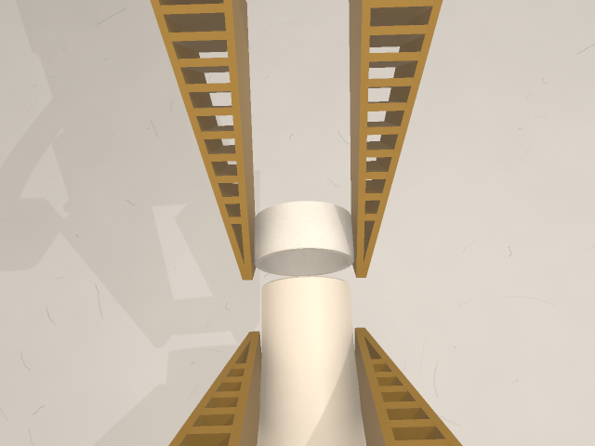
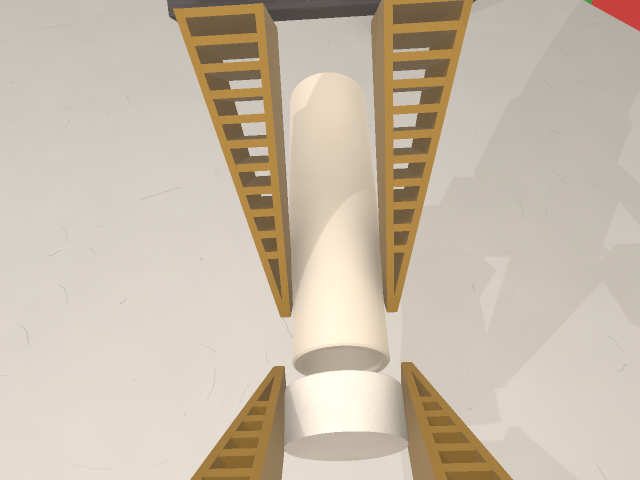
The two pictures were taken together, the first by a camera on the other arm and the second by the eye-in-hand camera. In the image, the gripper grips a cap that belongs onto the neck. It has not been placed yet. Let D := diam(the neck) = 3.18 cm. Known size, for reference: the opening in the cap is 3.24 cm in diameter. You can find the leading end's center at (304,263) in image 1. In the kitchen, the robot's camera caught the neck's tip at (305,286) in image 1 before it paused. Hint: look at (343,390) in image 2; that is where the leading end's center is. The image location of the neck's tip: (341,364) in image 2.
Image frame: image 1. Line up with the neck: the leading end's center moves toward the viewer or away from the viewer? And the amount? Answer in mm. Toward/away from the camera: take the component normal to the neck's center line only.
0 mm
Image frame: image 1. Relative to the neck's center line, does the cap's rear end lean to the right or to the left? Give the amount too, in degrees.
0°
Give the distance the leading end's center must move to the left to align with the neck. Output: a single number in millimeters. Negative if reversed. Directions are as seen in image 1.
0
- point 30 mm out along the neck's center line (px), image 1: (302,210)
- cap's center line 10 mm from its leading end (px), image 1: (303,238)
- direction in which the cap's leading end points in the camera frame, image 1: [0.03, 0.93, -0.36]
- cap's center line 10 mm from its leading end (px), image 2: (344,423)
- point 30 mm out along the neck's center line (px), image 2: (346,462)
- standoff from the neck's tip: 9 mm
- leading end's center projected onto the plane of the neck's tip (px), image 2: (341,364)
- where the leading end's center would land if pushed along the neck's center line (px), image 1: (305,286)
